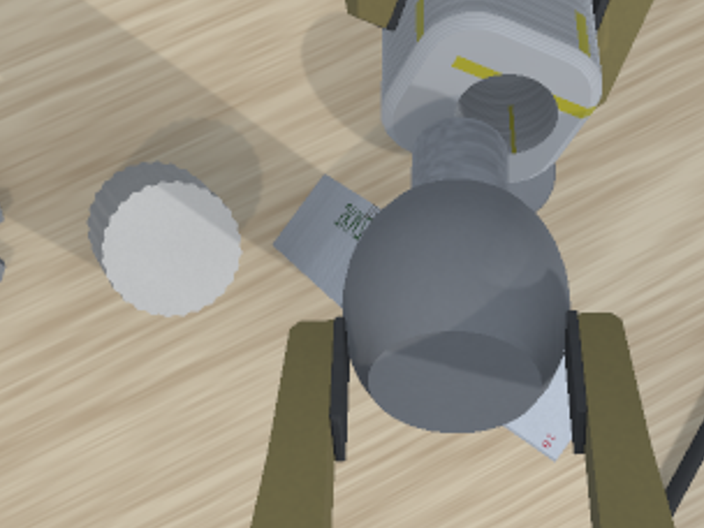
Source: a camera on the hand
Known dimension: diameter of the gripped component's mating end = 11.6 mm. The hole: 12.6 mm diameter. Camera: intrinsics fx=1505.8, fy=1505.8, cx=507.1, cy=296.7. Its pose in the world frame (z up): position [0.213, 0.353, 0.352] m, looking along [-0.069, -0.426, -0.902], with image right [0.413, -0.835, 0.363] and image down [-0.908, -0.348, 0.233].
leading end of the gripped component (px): [460, 149]
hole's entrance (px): [506, 115]
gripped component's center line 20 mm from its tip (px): [457, 275]
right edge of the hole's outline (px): [558, 112]
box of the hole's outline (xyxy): [454, 74, 557, 154]
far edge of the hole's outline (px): [507, 154]
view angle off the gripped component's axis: 45.0°
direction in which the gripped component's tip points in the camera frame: [0.00, -0.77, 0.63]
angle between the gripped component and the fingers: 5.0°
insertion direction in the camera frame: [-0.04, -0.73, 0.68]
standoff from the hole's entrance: 2.5 mm
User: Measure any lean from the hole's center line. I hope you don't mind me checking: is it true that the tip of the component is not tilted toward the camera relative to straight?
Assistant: No
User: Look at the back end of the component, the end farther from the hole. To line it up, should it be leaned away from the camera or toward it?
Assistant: Toward it
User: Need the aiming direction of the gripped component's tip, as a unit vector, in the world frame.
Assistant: [0.66, 0.00, -0.75]
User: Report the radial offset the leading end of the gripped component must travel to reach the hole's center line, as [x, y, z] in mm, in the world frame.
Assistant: [4.6, -3.1, 3.5]
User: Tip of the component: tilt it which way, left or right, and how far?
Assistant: 2.4° to the left
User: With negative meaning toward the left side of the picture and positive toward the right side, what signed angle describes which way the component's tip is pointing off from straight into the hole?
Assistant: +2.4°
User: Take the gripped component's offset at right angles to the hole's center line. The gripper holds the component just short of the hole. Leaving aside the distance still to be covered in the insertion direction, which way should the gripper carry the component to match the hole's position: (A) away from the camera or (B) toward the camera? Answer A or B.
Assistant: B
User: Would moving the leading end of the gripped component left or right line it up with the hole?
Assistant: right
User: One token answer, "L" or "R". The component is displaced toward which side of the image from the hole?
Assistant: L
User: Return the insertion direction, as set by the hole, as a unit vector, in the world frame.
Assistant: [0.60, 0.00, -0.80]
